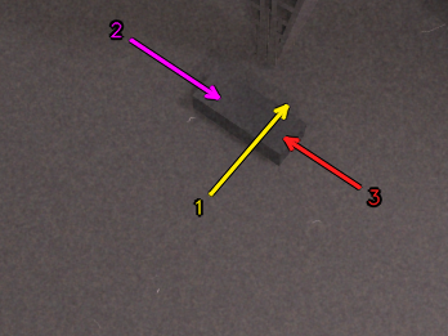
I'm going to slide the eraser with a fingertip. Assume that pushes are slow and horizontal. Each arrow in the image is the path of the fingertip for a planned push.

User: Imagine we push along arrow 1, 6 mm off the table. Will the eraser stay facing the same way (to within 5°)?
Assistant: No
